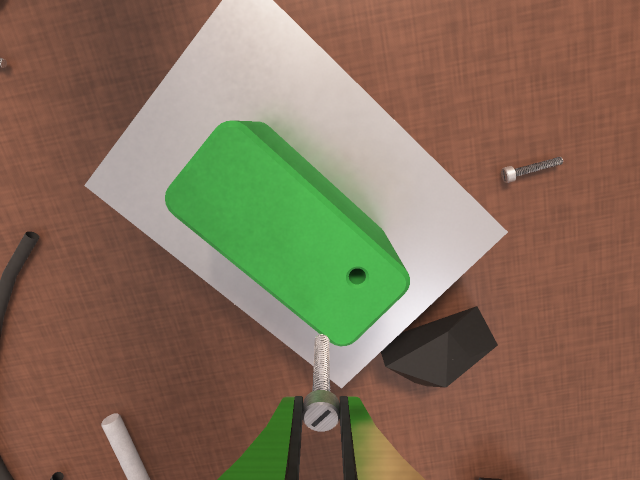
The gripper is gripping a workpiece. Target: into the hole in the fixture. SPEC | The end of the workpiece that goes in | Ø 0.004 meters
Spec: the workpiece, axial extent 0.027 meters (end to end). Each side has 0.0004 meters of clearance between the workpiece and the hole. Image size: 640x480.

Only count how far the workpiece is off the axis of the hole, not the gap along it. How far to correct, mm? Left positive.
-11.2 mm
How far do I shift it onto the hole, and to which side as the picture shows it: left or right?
11.2 mm to the right
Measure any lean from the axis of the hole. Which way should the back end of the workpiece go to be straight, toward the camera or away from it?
Toward the camera, by 4.4°.
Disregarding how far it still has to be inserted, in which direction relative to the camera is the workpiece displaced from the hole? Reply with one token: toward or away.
away
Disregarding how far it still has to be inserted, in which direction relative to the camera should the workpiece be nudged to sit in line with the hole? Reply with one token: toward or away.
toward
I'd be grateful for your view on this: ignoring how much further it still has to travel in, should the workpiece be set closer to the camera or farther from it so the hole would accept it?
closer
